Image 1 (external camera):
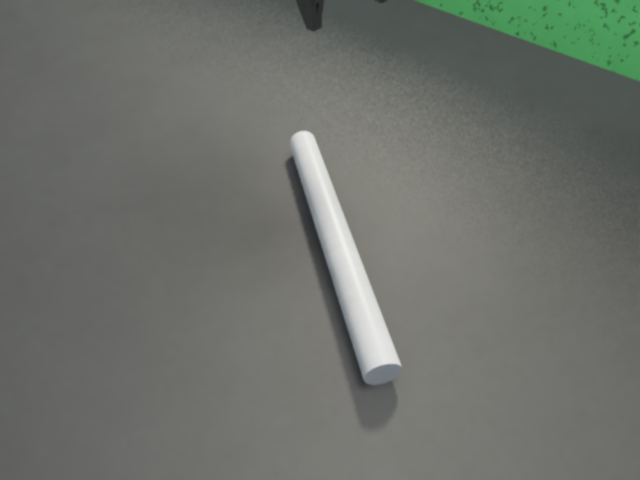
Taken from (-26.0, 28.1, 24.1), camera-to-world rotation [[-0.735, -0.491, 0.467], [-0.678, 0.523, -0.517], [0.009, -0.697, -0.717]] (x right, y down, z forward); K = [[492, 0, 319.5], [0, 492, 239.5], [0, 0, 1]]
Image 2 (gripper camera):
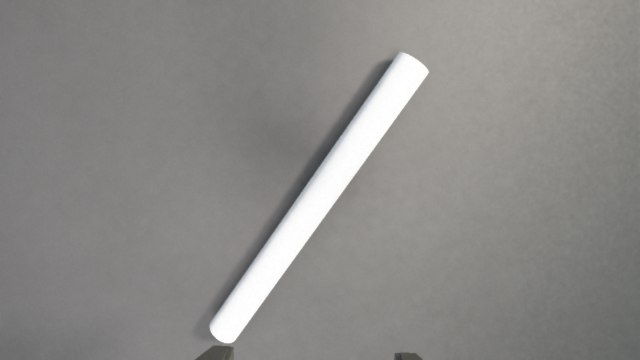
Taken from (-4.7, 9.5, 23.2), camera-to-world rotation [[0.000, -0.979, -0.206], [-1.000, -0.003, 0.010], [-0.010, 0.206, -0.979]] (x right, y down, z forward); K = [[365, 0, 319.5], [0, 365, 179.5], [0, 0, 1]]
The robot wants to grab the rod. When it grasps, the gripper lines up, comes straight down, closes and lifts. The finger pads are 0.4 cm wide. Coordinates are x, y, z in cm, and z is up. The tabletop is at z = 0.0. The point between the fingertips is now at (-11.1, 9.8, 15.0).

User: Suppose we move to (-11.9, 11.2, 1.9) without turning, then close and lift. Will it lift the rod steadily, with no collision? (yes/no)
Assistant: no
